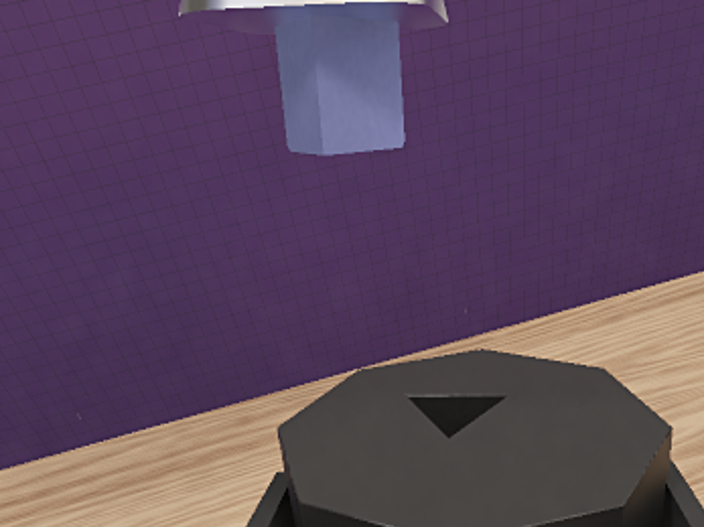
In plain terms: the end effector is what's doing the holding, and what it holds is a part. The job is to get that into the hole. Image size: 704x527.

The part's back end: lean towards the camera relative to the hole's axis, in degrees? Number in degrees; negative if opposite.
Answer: -8
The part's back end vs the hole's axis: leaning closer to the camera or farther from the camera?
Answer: farther
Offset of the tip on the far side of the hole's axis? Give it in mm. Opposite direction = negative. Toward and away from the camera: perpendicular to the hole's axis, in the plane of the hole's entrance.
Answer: -6.6
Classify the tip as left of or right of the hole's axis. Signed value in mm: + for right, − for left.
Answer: -9.5
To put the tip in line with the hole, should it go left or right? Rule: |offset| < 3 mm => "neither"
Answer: right
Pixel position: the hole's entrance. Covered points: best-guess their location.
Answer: (454, 408)
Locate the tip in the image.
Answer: (339, 151)
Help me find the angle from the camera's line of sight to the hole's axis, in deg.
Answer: 63
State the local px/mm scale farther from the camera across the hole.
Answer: 3.9
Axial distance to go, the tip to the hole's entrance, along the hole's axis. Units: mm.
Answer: 30.0 mm
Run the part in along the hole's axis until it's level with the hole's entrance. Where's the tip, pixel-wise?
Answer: (371, 442)
